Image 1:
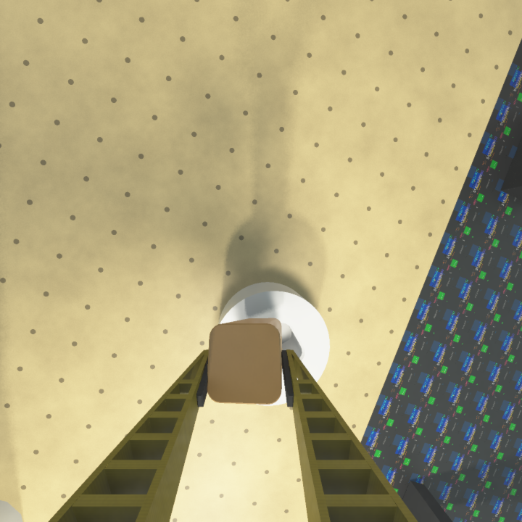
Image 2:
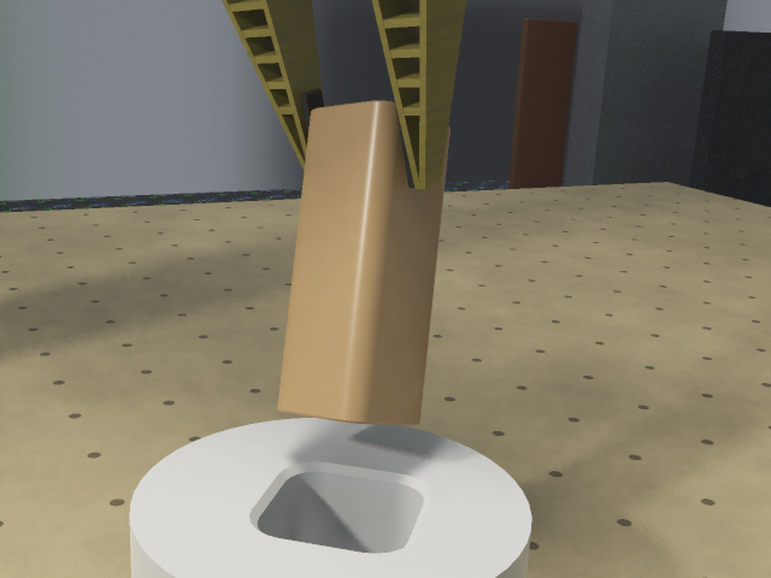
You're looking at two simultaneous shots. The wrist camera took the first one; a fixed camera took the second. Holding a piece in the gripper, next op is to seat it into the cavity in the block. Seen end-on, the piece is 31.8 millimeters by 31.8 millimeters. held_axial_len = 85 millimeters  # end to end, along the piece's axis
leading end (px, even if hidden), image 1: (262, 338)
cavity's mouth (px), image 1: (277, 349)
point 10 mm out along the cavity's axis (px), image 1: (279, 355)
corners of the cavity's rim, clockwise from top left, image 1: (247, 342), (286, 319), (306, 356), (268, 378)
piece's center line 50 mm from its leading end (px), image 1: (254, 348)
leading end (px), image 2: (348, 418)
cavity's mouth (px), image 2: (343, 503)
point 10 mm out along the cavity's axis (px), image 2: (344, 468)
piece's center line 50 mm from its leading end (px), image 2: (367, 241)
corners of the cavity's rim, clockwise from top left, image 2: (295, 460), (430, 481), (400, 554), (246, 528)
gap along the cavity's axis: 14.2 mm
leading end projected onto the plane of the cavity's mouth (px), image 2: (346, 464)
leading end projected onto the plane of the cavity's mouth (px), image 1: (260, 331)
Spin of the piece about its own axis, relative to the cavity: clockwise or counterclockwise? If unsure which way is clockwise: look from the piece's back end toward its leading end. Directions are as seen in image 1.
clockwise
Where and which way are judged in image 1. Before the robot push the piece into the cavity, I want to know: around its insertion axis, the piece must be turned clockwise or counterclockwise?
Counterclockwise
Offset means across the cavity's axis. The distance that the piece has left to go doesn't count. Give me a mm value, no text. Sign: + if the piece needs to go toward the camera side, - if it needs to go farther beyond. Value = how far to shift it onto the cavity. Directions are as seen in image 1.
-20.4
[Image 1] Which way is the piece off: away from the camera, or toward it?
toward
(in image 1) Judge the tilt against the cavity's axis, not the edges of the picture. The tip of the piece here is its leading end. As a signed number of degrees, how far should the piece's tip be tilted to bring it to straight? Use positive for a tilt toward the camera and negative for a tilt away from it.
+20°
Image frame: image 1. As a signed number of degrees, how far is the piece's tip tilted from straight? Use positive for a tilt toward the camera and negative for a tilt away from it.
-20°
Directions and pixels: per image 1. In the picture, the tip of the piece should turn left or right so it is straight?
left
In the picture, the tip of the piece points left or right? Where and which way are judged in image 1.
right
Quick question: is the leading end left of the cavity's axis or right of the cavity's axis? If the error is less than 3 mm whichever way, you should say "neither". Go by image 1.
left
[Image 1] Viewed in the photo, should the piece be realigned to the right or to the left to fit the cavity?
Right
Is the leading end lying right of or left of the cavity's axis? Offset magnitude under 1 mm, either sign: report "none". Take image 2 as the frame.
none
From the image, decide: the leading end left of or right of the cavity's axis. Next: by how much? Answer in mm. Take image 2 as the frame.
right, 0.4 mm
